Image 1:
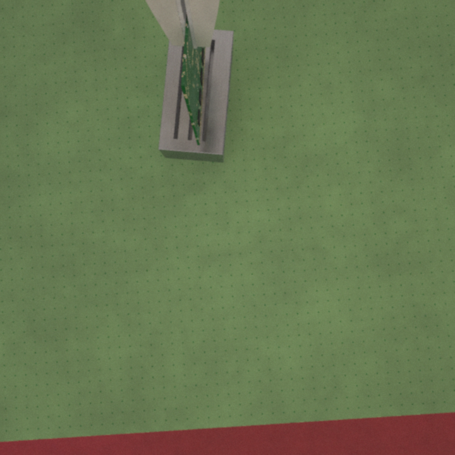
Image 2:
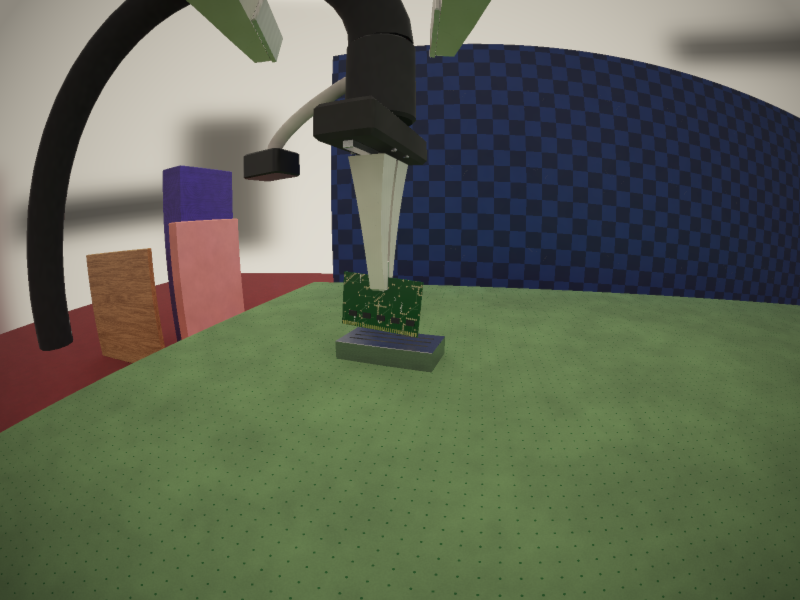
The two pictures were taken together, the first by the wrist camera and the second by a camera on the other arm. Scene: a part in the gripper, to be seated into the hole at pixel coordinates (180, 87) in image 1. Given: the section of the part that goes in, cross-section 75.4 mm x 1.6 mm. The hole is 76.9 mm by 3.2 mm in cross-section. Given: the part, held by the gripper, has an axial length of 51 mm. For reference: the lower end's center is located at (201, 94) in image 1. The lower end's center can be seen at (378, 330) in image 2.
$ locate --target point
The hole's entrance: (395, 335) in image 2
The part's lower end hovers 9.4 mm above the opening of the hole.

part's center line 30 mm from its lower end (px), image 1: (195, 53)
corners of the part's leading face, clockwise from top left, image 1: (203, 47), (205, 47), (200, 143), (197, 143)
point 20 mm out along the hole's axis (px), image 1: (173, 66)
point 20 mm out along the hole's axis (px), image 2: (395, 315)
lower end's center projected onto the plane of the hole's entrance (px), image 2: (378, 339)
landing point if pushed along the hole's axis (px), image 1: (203, 102)
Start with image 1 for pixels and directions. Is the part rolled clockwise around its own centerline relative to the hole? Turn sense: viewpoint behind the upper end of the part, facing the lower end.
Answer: no
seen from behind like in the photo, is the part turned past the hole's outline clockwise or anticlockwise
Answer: anticlockwise
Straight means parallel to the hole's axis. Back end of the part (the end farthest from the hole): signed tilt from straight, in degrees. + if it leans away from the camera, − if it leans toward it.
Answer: 5°
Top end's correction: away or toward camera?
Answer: toward
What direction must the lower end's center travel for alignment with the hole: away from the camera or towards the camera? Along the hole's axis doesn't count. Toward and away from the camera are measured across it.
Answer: away
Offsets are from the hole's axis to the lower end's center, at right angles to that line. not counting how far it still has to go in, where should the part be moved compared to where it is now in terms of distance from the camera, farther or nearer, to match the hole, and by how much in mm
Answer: farther, 15.2 mm
